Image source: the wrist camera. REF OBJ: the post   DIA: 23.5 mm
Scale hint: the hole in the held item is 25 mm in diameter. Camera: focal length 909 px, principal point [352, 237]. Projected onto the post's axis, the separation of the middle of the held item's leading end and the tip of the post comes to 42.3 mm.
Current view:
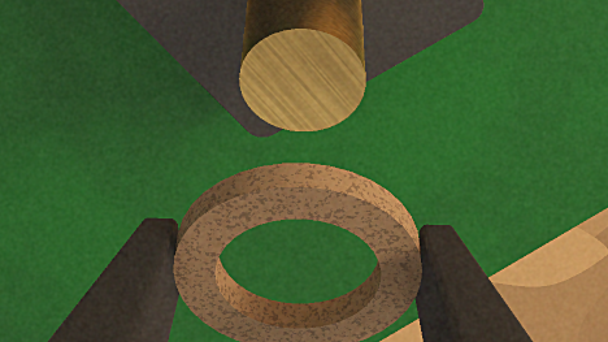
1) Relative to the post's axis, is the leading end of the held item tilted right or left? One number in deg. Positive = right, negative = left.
0
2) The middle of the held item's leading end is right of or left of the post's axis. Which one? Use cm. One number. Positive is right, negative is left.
0.0
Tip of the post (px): [302, 82]
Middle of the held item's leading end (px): [299, 252]
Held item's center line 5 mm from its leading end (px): [298, 276]
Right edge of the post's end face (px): [365, 84]
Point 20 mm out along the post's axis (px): [301, 153]
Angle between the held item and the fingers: 19°
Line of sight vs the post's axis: 37°
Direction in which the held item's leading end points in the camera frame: [-0.02, -0.72, 0.69]
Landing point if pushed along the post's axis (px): [302, 85]
